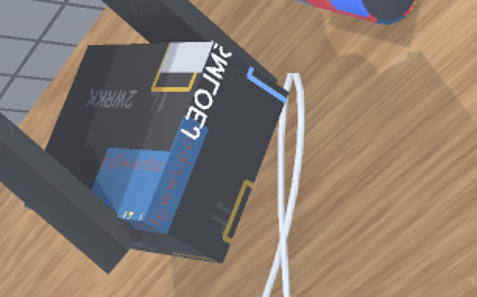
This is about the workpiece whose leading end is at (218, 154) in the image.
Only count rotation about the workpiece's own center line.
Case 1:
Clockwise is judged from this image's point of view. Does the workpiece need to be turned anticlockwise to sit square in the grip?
No
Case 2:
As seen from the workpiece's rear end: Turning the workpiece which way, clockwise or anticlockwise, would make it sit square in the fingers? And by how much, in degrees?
23.7° anticlockwise
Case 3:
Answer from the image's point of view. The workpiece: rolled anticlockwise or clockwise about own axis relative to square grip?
Anticlockwise
